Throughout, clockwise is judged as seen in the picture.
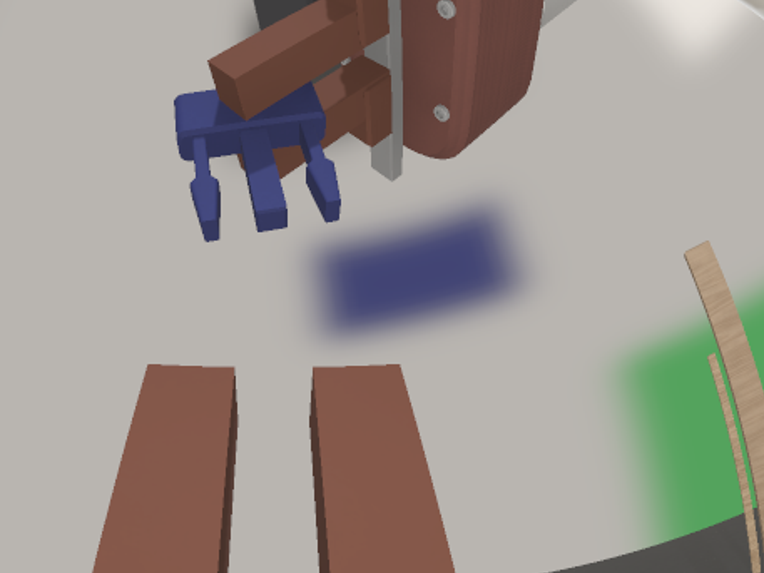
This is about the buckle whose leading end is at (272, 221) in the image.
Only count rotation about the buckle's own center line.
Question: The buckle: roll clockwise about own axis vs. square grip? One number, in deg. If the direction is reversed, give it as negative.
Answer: 8
